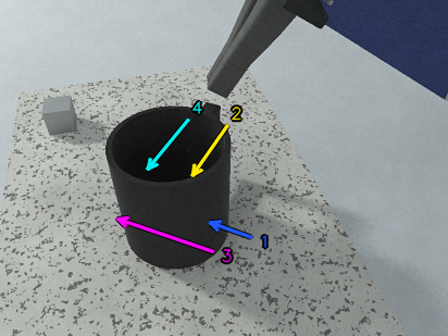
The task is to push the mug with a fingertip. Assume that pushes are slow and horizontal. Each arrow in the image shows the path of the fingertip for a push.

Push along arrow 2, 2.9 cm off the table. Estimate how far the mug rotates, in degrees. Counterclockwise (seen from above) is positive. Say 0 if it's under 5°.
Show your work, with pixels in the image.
The push goes from [227, 125] to [192, 174].
In the image, it goes mostly down.
The center of mass is at [178, 188]. Projected to the push's height, it's at [178, 193].
The push's line passes through the center of mass.
Pushing down, through the center of mass, slides it with almost no turn.
Answer: 0
